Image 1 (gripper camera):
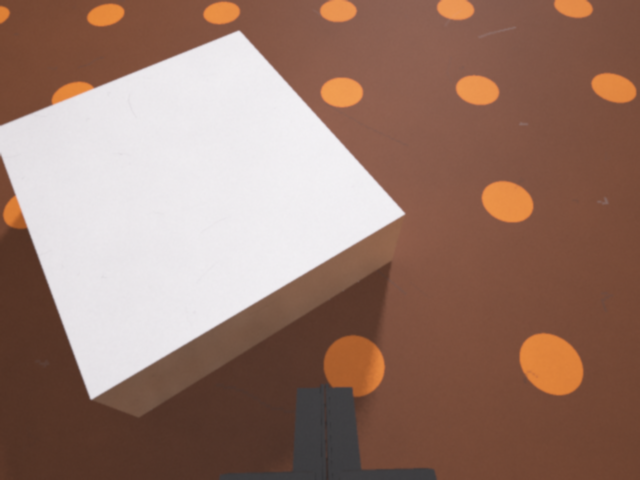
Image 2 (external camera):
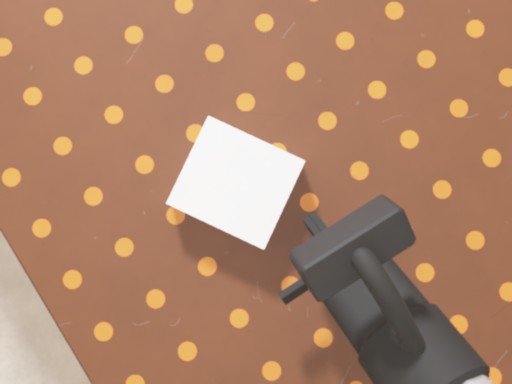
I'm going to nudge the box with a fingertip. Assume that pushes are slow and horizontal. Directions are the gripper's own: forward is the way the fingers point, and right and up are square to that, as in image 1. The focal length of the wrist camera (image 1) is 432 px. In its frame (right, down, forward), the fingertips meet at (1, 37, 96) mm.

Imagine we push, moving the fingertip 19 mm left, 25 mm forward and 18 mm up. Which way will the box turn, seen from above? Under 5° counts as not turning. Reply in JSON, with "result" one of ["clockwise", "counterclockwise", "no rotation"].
{"result": "no rotation"}

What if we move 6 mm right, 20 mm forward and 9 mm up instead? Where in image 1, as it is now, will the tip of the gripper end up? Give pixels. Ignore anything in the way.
(346, 319)
